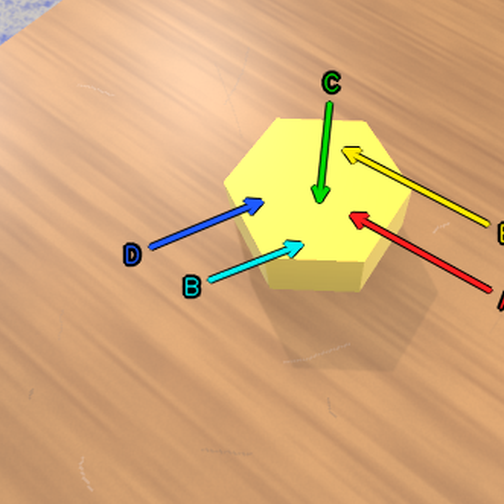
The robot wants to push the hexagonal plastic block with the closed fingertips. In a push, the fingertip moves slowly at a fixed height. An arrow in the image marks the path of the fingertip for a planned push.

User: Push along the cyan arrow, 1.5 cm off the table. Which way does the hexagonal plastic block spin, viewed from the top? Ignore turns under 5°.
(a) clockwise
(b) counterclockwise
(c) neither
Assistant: b
